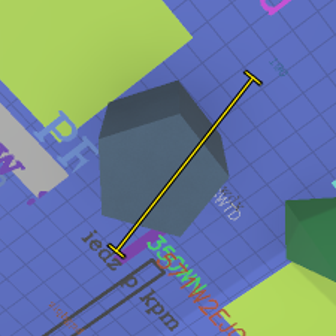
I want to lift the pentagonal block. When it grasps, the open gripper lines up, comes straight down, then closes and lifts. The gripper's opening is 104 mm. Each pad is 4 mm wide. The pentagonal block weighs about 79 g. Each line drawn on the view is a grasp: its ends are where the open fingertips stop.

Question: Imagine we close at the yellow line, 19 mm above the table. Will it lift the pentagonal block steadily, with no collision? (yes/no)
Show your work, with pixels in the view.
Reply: Open fingertips: (116, 251) and (252, 77)
Way in: clear.
The fingers overlap it by 25 mm from their tips.
Width at the pads: 42 mm
Once gripped, the pads press on it about 20° from head-on.
Weight: about 79 g
Center of mass: (158, 155), 13 mm horizontally from the middle of where it's gripped
The pads can hold that.
Answer: yes
